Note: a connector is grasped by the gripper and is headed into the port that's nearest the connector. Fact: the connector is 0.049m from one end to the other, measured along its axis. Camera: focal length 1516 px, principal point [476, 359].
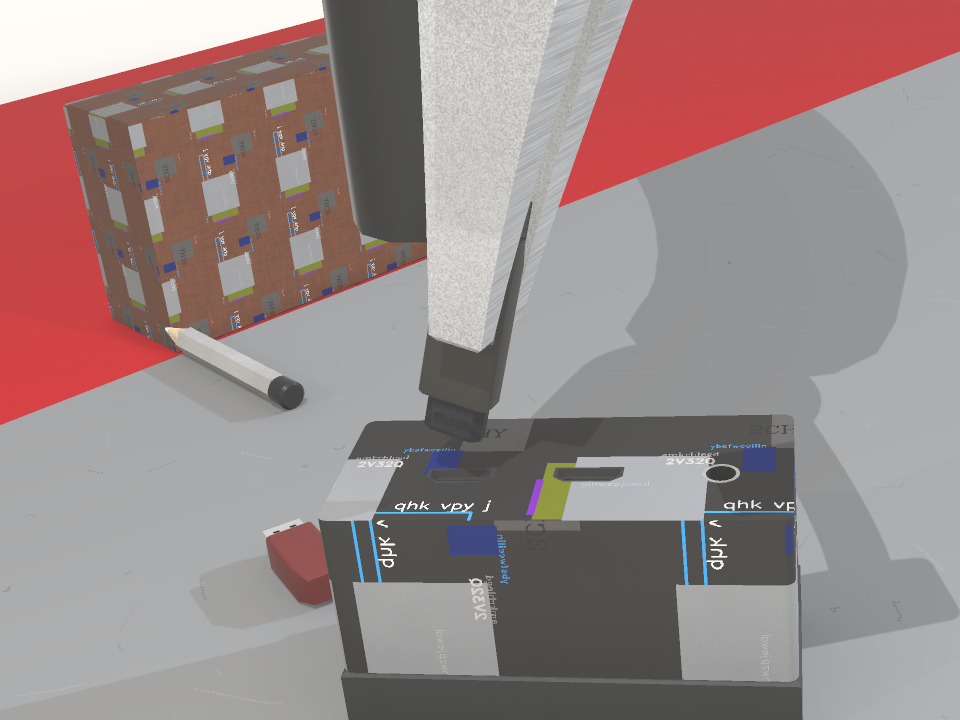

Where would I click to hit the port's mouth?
[460, 475]
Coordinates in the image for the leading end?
[452, 432]
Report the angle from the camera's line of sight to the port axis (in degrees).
61°
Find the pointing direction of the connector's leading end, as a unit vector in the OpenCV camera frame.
[-0.15, 0.90, 0.41]
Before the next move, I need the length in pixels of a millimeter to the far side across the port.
2.1
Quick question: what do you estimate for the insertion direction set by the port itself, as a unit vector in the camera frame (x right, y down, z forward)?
[0.11, 0.90, 0.41]
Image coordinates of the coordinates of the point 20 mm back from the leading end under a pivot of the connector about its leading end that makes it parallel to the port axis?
[441, 352]
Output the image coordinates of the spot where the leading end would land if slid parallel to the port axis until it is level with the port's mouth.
[458, 478]
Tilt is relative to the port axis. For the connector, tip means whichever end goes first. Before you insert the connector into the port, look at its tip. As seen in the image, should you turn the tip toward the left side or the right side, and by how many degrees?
The right side, 15 degrees
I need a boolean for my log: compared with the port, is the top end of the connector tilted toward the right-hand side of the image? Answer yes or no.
yes
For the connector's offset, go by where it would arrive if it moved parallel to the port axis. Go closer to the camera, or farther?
Farther.
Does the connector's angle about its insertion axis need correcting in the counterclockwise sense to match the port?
Yes.
